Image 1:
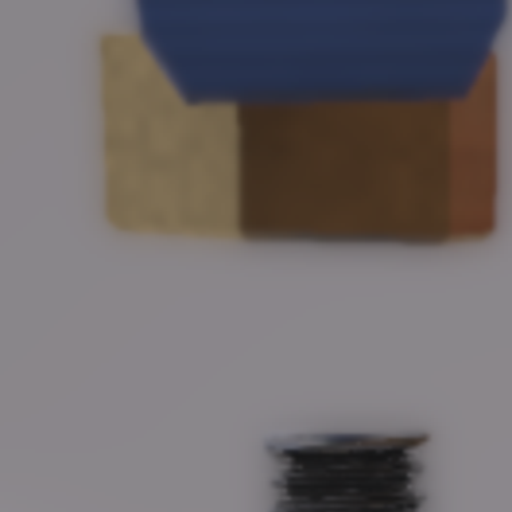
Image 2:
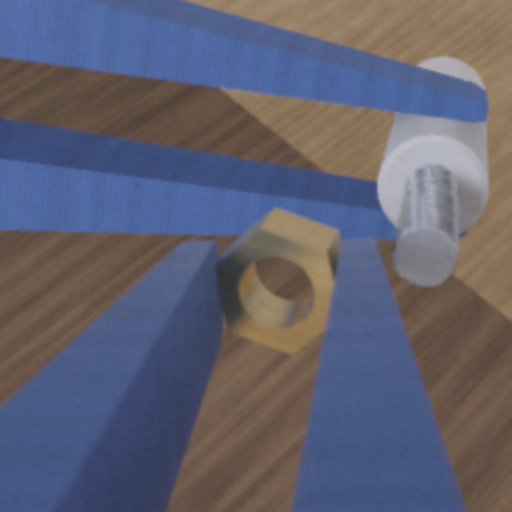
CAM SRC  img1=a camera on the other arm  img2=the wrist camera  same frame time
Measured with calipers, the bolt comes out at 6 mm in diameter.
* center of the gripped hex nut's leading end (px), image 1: [307, 238]
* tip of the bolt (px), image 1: [346, 430]
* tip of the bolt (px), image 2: [424, 257]
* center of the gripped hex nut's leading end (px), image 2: [291, 267]
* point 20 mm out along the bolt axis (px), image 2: [412, 361]
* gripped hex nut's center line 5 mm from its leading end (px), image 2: [277, 292]
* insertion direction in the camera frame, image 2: [0.07, -0.25, 0.97]
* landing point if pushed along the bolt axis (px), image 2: [301, 243]
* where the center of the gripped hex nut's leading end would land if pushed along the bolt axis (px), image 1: [315, 447]
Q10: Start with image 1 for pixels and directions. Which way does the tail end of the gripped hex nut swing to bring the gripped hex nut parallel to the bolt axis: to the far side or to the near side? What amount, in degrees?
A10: 4° to the far side
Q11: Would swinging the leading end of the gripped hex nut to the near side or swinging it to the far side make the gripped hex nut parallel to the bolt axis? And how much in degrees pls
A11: 4° to the near side
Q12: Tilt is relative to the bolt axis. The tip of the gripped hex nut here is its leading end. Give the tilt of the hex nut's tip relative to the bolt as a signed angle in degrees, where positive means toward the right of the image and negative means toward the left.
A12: -2°
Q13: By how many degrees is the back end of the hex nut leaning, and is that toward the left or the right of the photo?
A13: 2°, toward the right.
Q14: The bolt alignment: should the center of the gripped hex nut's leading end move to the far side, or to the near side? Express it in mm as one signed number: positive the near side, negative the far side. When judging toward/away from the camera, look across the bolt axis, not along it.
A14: -11.0
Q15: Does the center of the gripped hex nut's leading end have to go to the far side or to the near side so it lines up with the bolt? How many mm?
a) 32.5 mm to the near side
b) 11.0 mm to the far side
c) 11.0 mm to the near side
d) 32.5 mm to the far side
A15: b
